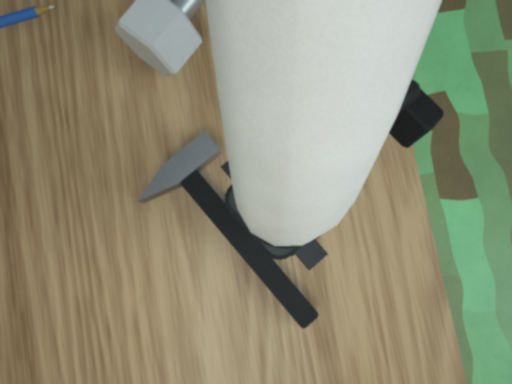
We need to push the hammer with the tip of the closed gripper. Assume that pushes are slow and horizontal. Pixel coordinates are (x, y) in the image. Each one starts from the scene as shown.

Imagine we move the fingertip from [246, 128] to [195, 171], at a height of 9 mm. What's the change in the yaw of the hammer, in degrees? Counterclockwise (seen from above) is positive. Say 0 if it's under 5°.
0

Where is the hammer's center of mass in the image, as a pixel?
[191, 175]

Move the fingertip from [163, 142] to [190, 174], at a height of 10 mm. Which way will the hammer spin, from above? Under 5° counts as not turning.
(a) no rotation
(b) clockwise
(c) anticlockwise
a

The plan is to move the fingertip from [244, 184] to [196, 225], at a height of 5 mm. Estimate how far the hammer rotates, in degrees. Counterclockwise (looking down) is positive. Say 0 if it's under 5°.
-47

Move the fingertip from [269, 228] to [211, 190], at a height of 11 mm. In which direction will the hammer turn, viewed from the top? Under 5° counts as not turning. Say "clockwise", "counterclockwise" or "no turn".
clockwise

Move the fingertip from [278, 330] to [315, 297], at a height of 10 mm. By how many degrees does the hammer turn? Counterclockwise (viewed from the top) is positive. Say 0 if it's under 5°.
13

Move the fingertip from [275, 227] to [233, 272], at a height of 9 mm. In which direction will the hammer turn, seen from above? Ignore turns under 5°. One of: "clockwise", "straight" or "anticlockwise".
clockwise

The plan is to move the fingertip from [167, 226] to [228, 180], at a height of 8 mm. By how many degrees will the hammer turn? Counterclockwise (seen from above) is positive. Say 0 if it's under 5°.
53

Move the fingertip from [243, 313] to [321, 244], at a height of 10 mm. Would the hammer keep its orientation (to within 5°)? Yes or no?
No

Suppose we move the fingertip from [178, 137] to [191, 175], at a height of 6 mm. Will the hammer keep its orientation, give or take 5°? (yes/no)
yes

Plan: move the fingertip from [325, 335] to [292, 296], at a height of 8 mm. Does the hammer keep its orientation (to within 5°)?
Yes

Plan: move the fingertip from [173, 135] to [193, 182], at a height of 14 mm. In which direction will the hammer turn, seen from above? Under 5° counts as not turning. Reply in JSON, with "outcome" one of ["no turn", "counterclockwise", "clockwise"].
{"outcome": "no turn"}

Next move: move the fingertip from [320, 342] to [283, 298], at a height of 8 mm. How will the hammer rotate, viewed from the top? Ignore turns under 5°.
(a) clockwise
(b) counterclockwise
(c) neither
c
